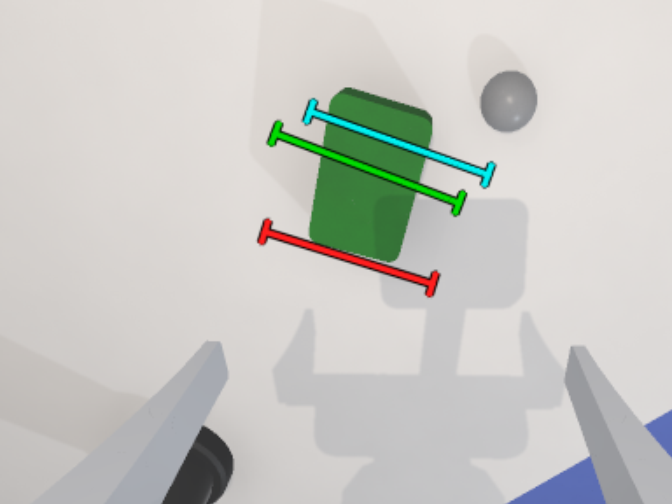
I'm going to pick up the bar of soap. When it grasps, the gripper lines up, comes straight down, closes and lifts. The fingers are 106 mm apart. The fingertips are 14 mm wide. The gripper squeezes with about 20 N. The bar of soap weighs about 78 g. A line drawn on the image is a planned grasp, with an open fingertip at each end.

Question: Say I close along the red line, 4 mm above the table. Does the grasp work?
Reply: No.
